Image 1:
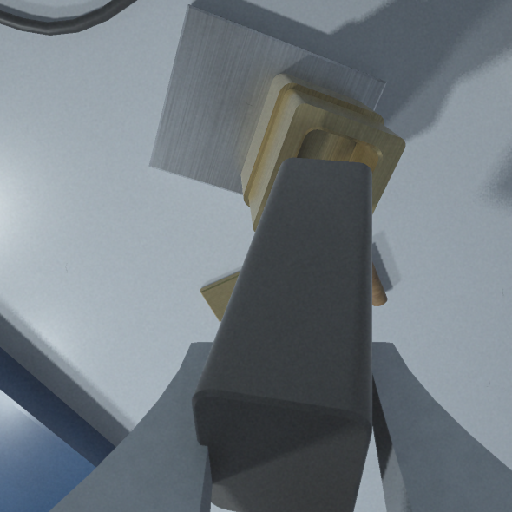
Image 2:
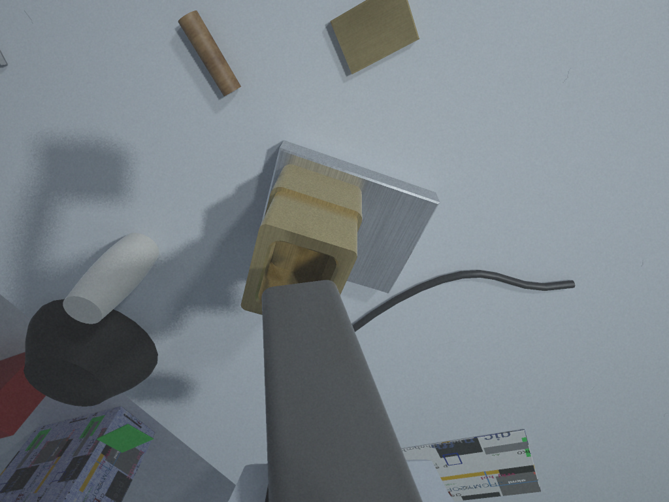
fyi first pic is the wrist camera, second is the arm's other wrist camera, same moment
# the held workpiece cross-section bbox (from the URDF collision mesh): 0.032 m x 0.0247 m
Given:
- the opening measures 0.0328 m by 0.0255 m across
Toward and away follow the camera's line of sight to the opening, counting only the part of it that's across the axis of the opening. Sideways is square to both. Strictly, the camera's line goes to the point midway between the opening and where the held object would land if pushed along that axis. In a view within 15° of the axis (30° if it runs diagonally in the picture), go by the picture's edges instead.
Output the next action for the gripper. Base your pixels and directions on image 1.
Tilt the held workpiece's tail end 17° right, pivoting on its leading end. Roll it 19° clockwise, as seen from its tail end. Shift the held workpiece 4.6 mm right and 3.0 mm away from the camera. Then guide it straight in.

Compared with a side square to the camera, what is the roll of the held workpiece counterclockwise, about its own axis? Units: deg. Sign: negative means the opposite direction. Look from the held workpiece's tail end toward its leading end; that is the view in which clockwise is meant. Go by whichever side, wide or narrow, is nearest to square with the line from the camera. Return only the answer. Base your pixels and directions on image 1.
4
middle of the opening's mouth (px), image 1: (326, 187)
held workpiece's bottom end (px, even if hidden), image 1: (322, 211)
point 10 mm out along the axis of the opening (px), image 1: (333, 199)
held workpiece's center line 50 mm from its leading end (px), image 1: (300, 336)
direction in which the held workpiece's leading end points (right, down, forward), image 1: [0.19, -0.58, 0.79]
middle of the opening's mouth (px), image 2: (295, 282)
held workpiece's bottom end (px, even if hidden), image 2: (302, 321)
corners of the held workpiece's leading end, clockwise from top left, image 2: (262, 288), (334, 279), (336, 350), (272, 361)
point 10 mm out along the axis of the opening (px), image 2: (291, 299)
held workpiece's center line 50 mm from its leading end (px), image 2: (329, 461)
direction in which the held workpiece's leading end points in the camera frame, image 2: [-0.20, -0.43, 0.88]
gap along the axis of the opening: 20.7 mm
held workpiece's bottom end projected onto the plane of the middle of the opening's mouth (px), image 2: (309, 283)
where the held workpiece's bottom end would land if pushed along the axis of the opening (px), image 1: (310, 187)

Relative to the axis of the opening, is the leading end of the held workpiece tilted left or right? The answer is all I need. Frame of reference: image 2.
left

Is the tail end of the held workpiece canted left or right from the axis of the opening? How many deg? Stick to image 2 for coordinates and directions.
right, 13°
